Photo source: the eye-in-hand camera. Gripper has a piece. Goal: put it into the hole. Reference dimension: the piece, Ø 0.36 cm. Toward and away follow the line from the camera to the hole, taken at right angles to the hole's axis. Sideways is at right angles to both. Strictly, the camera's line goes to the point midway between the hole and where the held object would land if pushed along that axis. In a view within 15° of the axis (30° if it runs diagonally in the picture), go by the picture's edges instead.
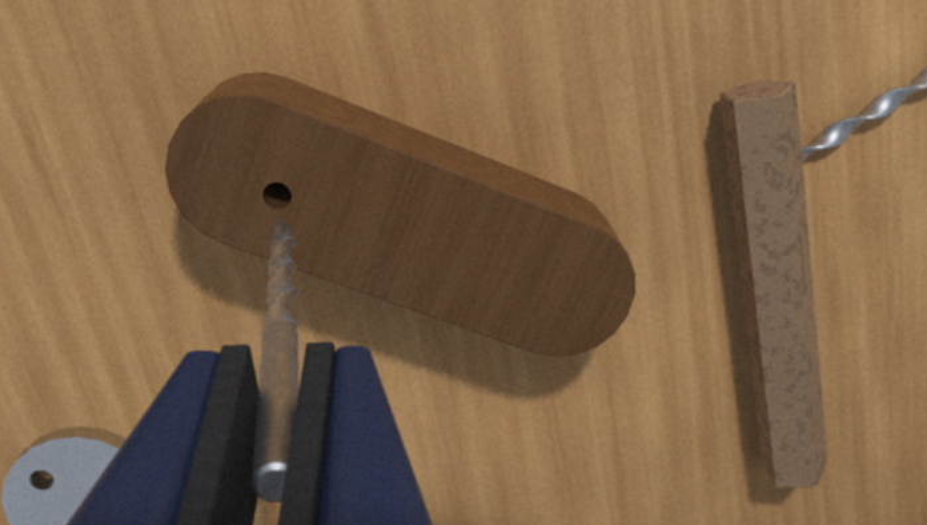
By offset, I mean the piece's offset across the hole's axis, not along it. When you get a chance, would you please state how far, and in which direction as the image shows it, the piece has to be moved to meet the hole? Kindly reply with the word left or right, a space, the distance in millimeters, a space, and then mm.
left 3 mm
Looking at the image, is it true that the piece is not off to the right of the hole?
No
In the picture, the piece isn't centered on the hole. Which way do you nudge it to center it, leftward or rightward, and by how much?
Leftward, 3 mm
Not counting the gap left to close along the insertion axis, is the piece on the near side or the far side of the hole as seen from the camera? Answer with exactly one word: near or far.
far
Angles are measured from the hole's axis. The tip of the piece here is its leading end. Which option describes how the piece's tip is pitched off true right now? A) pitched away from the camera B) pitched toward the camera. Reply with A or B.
A
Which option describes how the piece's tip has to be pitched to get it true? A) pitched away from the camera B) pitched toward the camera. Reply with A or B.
B
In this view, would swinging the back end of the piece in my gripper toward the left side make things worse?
No
